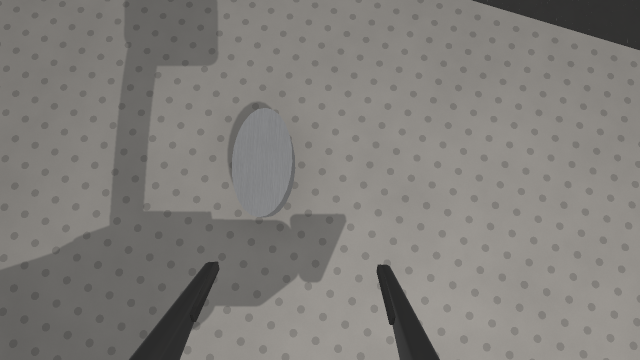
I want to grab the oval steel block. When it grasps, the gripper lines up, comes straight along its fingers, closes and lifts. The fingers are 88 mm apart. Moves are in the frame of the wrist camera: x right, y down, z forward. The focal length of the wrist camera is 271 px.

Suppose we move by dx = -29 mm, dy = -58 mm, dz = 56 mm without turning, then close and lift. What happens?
It's held firmly, and lifts cleanly.

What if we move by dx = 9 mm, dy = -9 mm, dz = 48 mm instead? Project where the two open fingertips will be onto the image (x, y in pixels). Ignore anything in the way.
[255, 232] and [375, 234]

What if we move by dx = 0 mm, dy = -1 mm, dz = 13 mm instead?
[227, 256] and [372, 259]
